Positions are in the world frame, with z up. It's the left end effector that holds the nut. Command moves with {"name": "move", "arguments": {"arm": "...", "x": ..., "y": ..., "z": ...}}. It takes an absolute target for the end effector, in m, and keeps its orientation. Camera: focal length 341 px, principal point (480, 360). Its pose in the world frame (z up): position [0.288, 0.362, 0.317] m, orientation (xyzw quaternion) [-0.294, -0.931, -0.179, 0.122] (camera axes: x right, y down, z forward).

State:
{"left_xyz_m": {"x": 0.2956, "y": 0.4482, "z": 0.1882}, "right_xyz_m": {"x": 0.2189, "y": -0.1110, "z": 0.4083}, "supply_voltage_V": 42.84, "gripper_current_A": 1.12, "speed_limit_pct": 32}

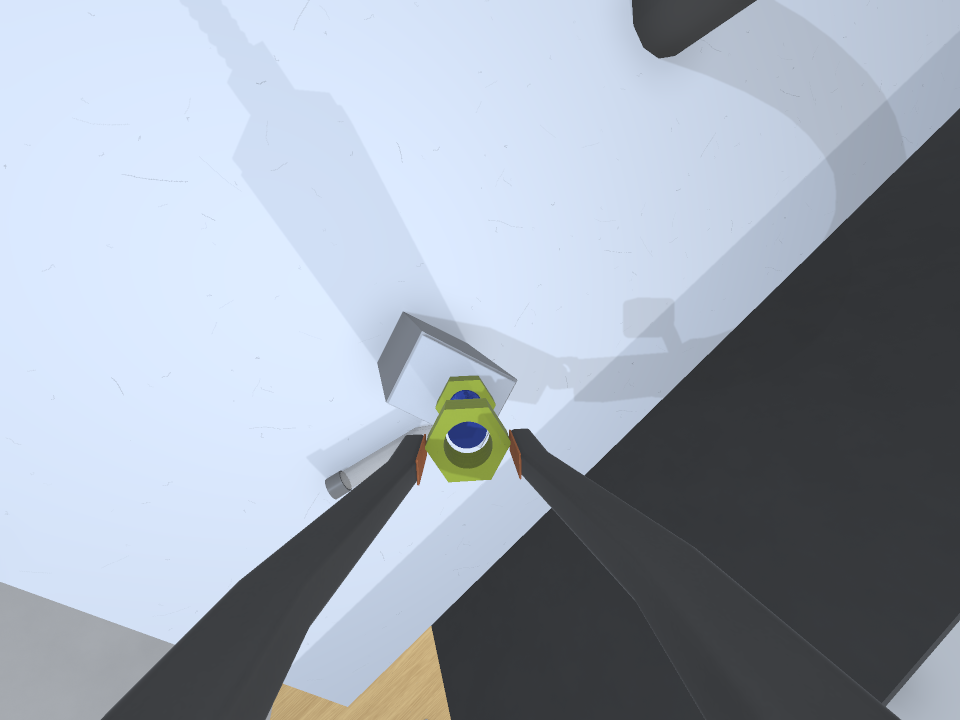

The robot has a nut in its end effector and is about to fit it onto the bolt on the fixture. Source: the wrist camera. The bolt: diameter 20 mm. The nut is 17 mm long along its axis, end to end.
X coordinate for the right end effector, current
0.2189

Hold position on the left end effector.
{"name": "move", "arguments": {"arm": "left", "x": 0.2956, "y": 0.4482, "z": 0.1882}}

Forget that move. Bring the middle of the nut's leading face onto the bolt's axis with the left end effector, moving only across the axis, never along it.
{"name": "move", "arguments": {"arm": "left", "x": 0.2957, "y": 0.4482, "z": 0.1882}}
